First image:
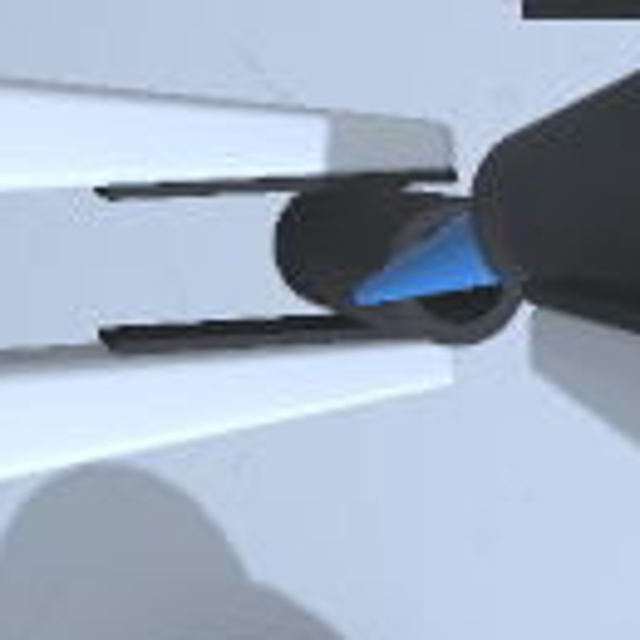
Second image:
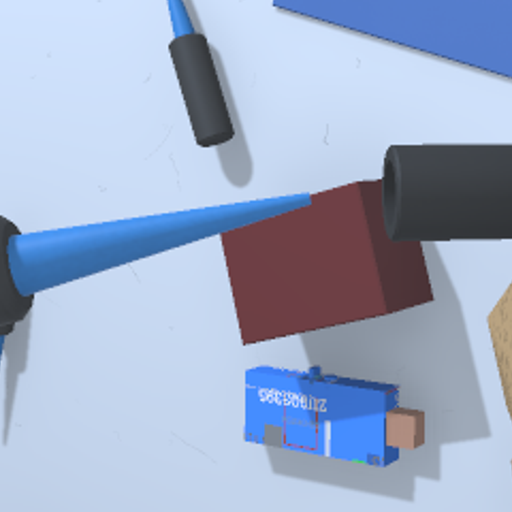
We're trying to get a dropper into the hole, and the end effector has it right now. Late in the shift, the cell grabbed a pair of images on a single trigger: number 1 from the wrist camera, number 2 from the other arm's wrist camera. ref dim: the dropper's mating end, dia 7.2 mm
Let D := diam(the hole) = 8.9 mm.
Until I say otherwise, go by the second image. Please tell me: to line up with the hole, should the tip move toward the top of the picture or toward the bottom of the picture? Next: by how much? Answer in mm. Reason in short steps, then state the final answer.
Tip at (310, 198), hole at (389, 193)
Gap along the axis ≈ 11.8 mm
Pushed straight in, it lands at (407, 197)
Its miss has a component of 4.3 px toward the bottom of the picture
Scale that way ≈ 7.85 px/mm
Offset = 4.3 / 7.85 = 0.5 mm
Final answer: 0.5 mm up

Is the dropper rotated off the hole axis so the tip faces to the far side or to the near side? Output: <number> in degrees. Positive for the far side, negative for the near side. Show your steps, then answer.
If it were straight, the dropper would be seen about 84° from end-on
It's seen about 91° from end-on
Its back end leans 91 - 84 = 7° to the far side, so its tip points to the near side
Final answer: -7

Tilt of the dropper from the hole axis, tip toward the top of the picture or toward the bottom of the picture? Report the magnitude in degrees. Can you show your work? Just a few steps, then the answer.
Tip at (310, 198)
30 mm back along its center line: (57, 256)
If it were straight, that would be at (46, 201)
The difference has a component of 56.4 px toward the bottom of the picture
At about 8.72 px/mm, that's 56.4 / 8.72 = 6.5 mm
Its back end leans asin(6.5 / 30) = 13° that way, so its tip points toward the top of the picture
Final answer: 13° up

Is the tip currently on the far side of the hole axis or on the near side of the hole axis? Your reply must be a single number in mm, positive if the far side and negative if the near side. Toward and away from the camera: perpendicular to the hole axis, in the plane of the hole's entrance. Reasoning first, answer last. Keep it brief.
The second image: tip at (310, 198), hole at (389, 193)
The first image: tip at (362, 295), hole at (459, 272)
Let g be the gap along the axis, d the offset away from the second image's camera, and s the offset downward in the second image
s ≈ 0.5 mm
In the second image it looks 9.5 mm out along the axis: 0.98 g + 0.18 d = 9.5
In the first image it looks -7.1 mm out along the axis: 0.33 g + 0.89 d - 0.31 s = -7.1
Solving: g = 11.9 mm, d = -12.2 mm
Final answer: -12.2
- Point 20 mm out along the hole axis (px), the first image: (543, 291)
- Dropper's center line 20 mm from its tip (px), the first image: (462, 254)
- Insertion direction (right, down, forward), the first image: [-0.27, 0.04, 0.96]
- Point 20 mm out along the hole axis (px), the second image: (237, 194)
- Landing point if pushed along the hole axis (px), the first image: (321, 283)

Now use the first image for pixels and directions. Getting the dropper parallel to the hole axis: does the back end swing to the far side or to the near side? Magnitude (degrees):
2° to the near side
